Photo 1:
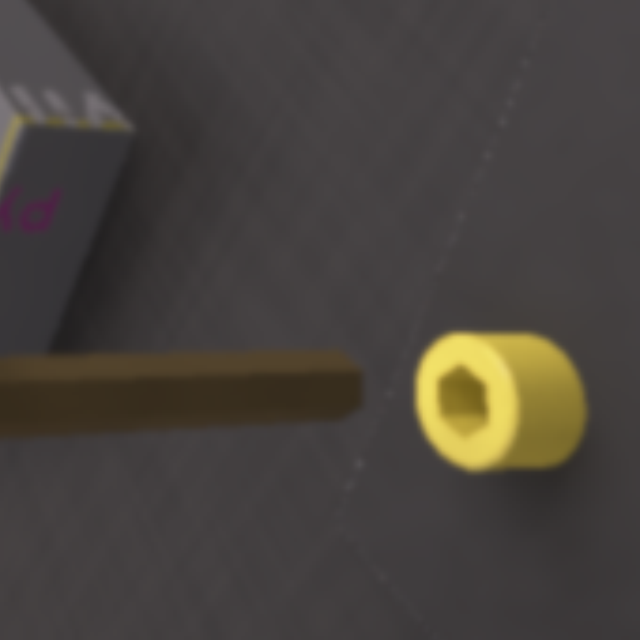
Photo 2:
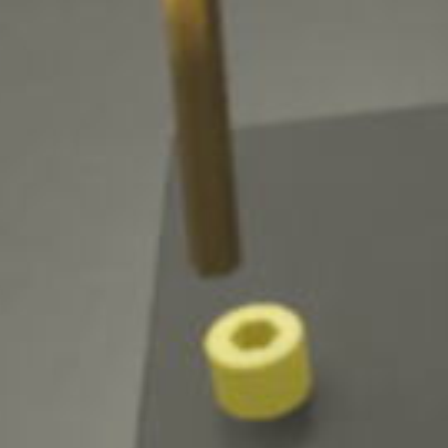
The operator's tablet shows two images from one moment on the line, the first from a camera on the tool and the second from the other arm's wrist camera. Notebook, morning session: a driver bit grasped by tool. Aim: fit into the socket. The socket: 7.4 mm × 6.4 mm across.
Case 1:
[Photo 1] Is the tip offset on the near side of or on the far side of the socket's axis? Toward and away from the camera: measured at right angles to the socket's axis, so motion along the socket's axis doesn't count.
Far side
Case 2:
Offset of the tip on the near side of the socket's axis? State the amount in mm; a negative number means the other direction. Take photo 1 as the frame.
-3
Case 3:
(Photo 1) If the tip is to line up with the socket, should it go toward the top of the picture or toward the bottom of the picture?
Down
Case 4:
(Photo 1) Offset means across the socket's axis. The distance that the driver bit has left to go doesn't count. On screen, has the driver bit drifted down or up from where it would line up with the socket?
Up
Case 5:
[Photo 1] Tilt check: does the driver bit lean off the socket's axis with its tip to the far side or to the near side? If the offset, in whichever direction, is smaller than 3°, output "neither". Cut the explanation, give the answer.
Far side
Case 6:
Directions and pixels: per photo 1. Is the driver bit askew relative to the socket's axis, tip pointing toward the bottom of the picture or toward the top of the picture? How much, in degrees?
1° up
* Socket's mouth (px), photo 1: (462, 401)
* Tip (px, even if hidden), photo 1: (343, 384)
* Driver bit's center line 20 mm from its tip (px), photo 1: (182, 390)
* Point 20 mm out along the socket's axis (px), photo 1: (298, 403)
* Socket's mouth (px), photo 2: (254, 334)
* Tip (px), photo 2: (216, 266)
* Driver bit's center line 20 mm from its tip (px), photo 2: (204, 135)
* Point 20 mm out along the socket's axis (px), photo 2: (230, 214)
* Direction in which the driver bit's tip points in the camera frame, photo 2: [0.00, 0.88, 0.48]
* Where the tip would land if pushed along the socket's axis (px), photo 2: (230, 339)
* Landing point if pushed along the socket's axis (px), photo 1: (439, 383)
